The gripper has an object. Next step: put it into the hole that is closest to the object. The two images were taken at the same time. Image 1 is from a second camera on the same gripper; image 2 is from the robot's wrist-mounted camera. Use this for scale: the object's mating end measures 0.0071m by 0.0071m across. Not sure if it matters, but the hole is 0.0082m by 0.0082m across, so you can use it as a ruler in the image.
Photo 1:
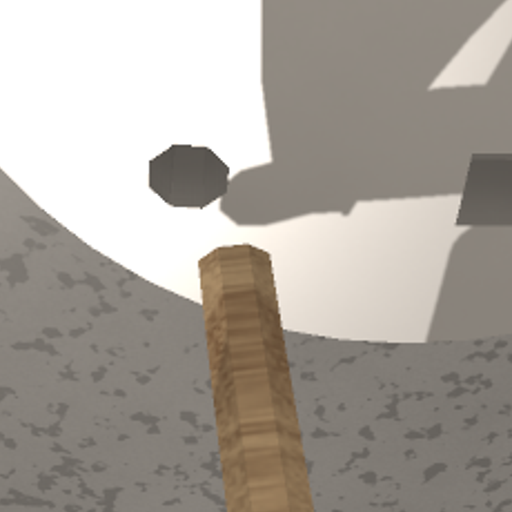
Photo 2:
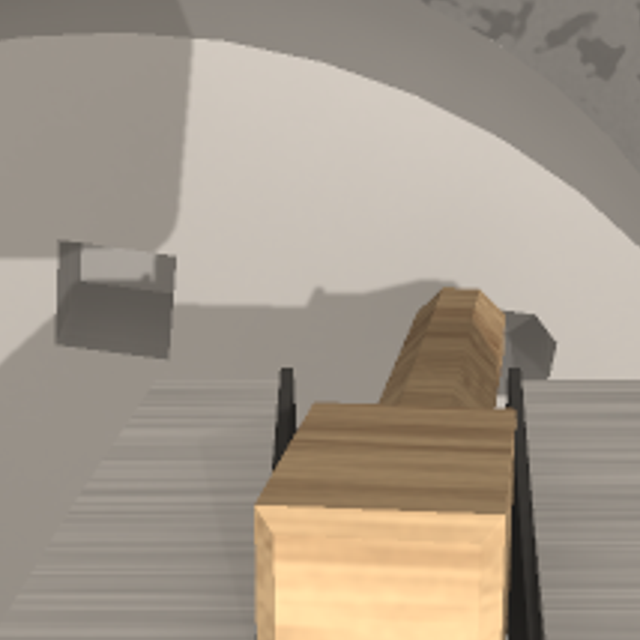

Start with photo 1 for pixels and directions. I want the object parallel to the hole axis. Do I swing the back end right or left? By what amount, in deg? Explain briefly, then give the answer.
Leading end at (234, 265)
20 mm back along its center line: (259, 442)
If it were straight, that would be at (235, 413)
The difference has a component of 26.6 px right
At about 11.7 px/mm, that's 26.6 / 11.7 = 2.3 mm
Its back end leans asin(2.3 / 20) = 7° that way, so its leading end points left
Final answer: Left, 7°
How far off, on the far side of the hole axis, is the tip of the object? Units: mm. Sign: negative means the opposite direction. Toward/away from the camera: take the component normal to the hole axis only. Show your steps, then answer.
Photo 1: leading end at (234, 265), hole at (188, 177)
Photo 2: leading end at (460, 331), hole at (506, 354)
Let g be the gap along the axis, d the offset away from photo 1's camera, and s the offset to the right in photo 1
s ≈ 4.9 mm
In photo 1 it looks 8.7 mm out along the axis: 0.6 g + 0.8 d - 0.03 s = 8.7
In photo 2 it looks -2.2 mm out along the axis: 0.46 g - 0.86 d - 0.21 s = -2.2
Solving: g = 7.5 mm, d = 5.4 mm
Final answer: 5.4
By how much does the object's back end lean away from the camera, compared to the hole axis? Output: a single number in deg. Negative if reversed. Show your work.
If it were straight, the object would be seen about 41° from end-on
It's seen about 56° from end-on
Its back end leans 56 - 41 = 15° away from the camera, so its leading end points toward the camera
Final answer: 15
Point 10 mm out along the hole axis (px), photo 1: (184, 238)
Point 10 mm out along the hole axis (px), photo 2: (513, 411)
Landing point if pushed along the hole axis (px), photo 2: (457, 291)
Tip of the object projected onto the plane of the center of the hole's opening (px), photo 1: (234, 219)
